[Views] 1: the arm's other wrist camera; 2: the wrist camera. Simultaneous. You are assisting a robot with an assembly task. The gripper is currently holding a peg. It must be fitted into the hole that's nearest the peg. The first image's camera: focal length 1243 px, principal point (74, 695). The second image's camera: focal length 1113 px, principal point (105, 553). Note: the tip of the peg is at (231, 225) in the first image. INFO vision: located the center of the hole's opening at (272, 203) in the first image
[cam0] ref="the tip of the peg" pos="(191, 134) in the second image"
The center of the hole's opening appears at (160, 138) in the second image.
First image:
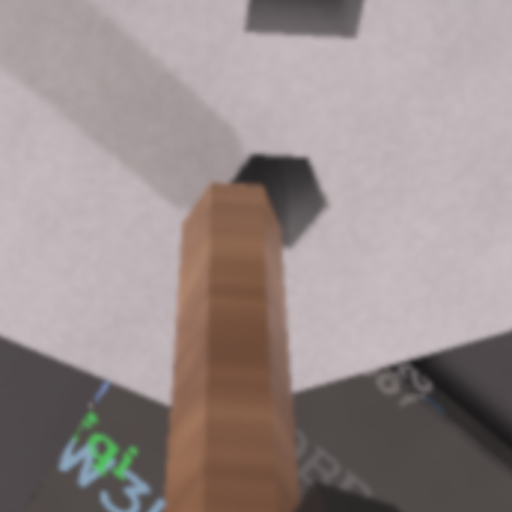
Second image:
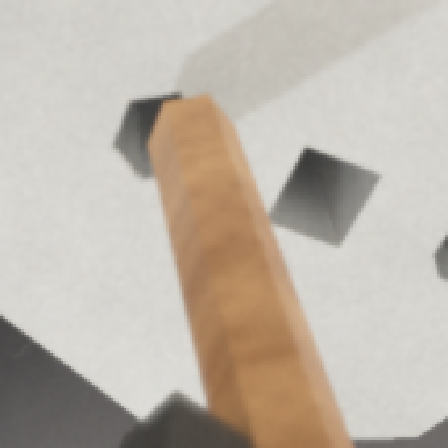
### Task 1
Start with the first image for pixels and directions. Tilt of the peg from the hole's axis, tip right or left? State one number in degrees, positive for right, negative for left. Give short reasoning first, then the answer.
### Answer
Tip at (231, 225)
30 mm back along its center line: (232, 414)
If it were straight, that would be at (258, 429)
The difference has a component of 23.1 px left
At about 14.61 px/mm, that's 23.1 / 14.61 = 1.6 mm
Its tail end leans asin(1.6 / 30) = 3° that way, so its tip points right
Answer: 3
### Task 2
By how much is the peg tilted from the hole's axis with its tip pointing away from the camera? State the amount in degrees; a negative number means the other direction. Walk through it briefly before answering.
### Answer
If it were straight, the peg would be seen about 27° from end-on
It's seen about 24° from end-on
Its tail end leans 27 - 24 = 3° toward the camera, so its tip points away from the camera
Answer: 3
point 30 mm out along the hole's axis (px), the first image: (307, 391)
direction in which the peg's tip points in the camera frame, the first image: [0.09, -0.71, 0.70]
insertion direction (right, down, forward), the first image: [0.02, -0.74, 0.68]
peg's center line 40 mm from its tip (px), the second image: (260, 369)
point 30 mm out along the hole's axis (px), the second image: (175, 303)
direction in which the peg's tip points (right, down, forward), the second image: [-0.07, -0.69, 0.72]
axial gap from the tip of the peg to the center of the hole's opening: 6.7 mm
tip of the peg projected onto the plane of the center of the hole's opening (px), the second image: (187, 103)
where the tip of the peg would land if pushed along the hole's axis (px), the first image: (226, 189)
